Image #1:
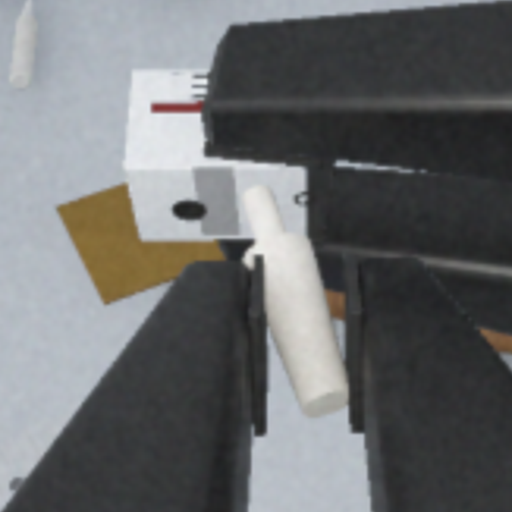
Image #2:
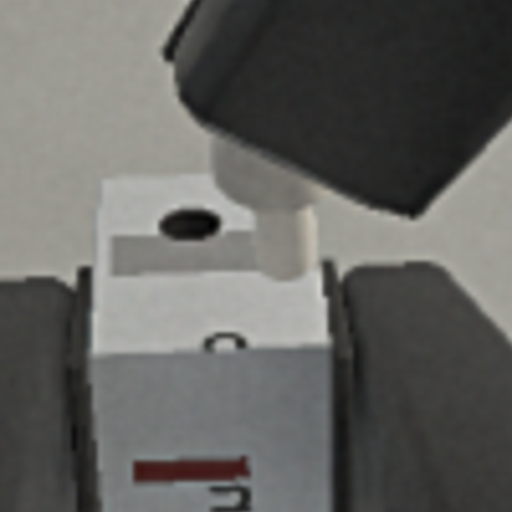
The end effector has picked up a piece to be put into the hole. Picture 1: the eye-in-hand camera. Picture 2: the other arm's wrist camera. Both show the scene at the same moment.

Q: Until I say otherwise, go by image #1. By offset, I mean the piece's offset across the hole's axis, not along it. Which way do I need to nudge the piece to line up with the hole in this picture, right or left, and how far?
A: Left, 8 mm
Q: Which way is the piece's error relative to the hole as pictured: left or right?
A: Right
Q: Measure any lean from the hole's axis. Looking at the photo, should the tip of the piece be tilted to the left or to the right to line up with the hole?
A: To the right.
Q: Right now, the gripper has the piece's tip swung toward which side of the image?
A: Left
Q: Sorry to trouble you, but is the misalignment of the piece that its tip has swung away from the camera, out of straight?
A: No
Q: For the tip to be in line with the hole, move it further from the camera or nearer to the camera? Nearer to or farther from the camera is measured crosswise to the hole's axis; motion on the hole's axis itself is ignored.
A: further
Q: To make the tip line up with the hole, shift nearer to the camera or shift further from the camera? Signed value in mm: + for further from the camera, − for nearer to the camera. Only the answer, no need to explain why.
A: 7
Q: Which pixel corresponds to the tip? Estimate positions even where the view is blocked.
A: [257, 195]
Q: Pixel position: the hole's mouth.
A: [189, 210]
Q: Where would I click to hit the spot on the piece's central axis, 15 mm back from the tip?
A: [291, 298]
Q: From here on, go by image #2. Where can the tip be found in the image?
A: [285, 260]
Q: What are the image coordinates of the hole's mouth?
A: [190, 224]
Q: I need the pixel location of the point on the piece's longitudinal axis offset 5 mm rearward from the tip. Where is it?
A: [282, 206]
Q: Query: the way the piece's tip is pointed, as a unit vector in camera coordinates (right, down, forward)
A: [0.07, 0.63, 0.77]
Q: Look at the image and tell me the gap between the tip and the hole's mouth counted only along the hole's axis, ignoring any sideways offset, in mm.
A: 2
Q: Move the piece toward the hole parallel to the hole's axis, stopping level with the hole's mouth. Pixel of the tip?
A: [286, 292]
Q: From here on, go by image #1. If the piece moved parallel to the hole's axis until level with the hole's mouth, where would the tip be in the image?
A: [257, 179]
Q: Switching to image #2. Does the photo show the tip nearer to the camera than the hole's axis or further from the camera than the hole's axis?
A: nearer
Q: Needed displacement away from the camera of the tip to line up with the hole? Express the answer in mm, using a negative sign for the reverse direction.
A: 9
